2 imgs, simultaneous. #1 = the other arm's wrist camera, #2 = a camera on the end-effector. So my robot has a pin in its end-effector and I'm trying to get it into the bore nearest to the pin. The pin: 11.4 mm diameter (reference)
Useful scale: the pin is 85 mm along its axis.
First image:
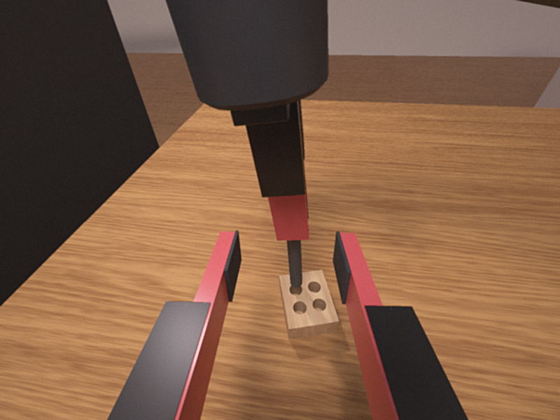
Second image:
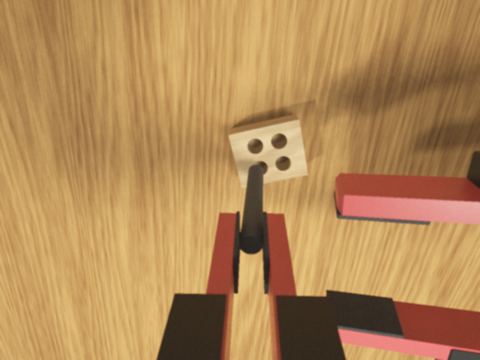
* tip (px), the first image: (296, 282)
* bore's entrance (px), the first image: (295, 289)
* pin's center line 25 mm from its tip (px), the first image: (295, 265)
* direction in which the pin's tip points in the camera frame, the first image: [0.08, 0.78, 0.62]
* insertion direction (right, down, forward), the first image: [0.02, 0.75, 0.66]
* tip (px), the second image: (255, 171)
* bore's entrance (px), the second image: (260, 168)
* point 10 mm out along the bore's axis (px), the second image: (260, 173)
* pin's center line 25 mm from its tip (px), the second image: (254, 187)
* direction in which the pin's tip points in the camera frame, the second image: [0.08, -0.45, 0.89]
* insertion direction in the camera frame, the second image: [0.04, -0.39, 0.92]
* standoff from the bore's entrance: 7.4 mm
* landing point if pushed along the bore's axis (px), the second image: (255, 168)
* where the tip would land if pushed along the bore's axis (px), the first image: (296, 286)
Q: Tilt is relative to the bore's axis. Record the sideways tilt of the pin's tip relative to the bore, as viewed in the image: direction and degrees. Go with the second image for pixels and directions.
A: Right, 3°
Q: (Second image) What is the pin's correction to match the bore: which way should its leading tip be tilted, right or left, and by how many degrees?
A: Left, 3 degrees
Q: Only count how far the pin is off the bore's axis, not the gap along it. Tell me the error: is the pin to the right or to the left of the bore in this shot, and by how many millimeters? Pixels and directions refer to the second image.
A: To the left, 3.4 millimeters
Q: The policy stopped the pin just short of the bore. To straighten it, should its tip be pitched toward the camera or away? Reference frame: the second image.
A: Its tip should be pitched away from the camera.
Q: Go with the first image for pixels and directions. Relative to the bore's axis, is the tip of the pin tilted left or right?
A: right
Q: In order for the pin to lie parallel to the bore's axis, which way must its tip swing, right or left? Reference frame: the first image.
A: left
